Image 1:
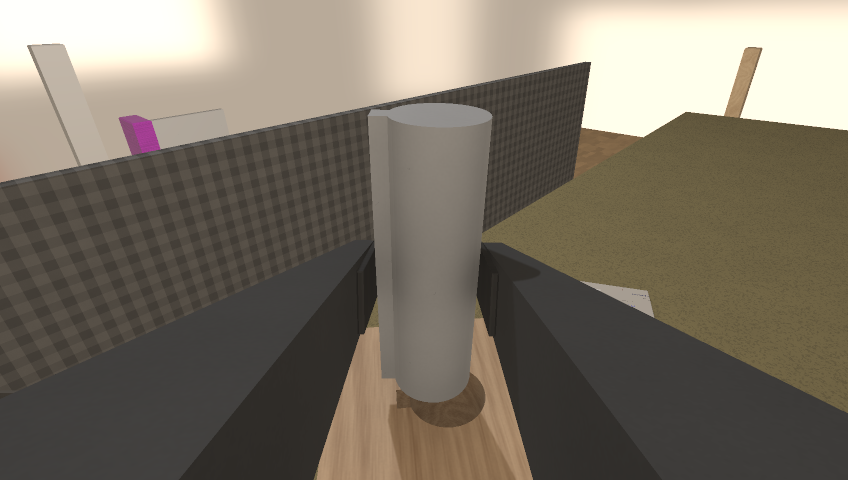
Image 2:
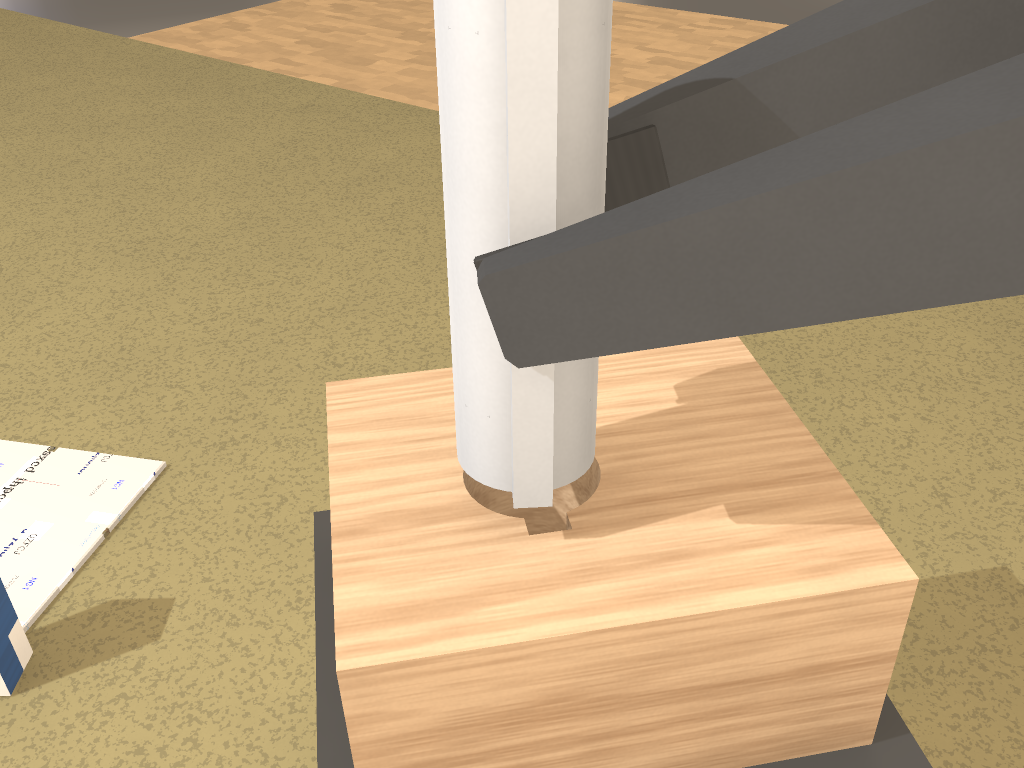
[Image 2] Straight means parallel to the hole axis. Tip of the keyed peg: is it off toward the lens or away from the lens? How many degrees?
Toward the lens, 2°

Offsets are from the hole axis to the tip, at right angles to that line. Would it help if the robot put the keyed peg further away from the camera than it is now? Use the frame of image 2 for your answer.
Yes

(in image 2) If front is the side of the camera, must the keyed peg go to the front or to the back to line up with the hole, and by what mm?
To the back, 5.5 mm.

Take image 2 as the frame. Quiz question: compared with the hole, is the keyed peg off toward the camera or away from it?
Toward it

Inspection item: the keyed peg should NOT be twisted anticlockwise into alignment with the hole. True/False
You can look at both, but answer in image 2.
False

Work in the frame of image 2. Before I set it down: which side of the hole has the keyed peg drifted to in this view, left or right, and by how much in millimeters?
Left, 1.1 millimeters

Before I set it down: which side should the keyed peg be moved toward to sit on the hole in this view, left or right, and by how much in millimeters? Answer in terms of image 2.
Right, 1.1 millimeters
